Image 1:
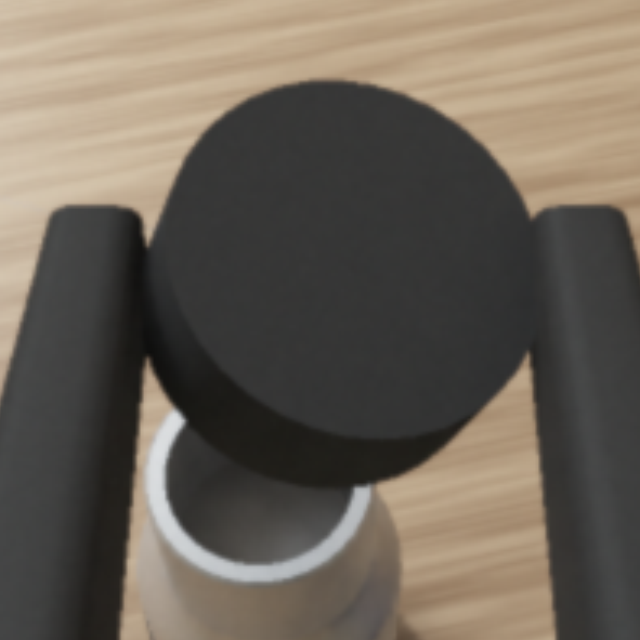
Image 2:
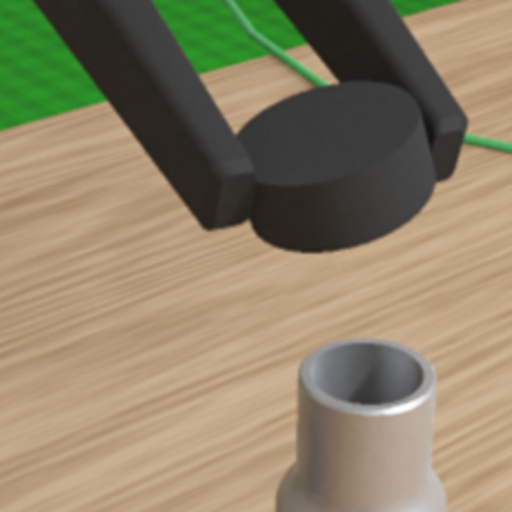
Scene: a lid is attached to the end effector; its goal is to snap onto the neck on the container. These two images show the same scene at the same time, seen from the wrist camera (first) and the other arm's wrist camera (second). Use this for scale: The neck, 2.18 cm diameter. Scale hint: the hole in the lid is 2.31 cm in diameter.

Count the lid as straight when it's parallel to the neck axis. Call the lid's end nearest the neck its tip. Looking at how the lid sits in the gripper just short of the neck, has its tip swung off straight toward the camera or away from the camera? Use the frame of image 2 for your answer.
Its tip has swung 5° away from the camera.

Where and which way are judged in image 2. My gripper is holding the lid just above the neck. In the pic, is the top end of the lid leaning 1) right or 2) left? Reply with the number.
2

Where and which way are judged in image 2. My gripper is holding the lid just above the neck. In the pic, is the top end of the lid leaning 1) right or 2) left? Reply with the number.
2

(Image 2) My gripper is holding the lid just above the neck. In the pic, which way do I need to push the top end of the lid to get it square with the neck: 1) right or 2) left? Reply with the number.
1

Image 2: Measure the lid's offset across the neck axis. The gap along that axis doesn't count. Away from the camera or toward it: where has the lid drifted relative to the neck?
Toward it

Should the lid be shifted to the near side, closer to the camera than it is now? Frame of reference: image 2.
No

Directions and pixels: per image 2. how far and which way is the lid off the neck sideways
4.8 mm left

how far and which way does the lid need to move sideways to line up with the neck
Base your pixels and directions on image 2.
4.8 mm right

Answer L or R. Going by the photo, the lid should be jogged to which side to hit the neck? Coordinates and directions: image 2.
R
